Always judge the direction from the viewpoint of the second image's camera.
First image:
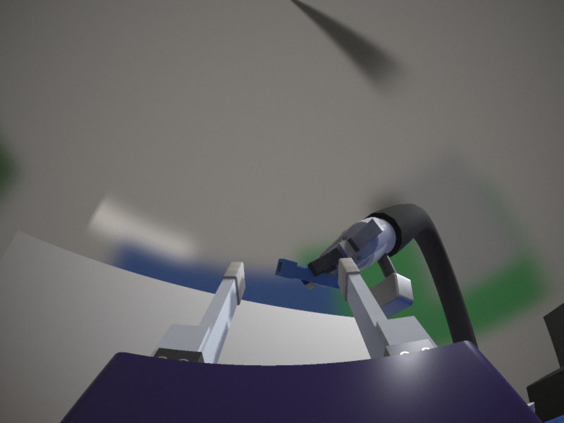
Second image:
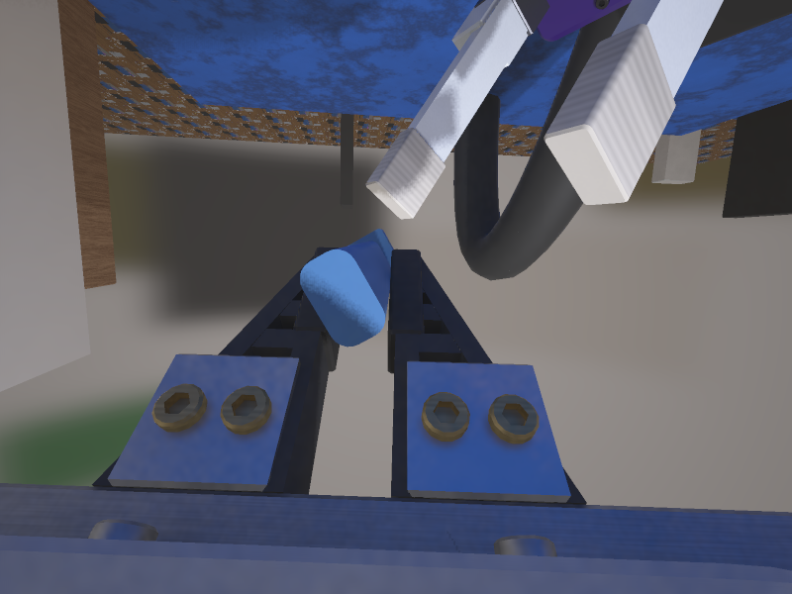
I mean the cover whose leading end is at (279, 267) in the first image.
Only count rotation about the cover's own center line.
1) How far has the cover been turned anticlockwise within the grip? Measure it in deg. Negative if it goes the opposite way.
30.6
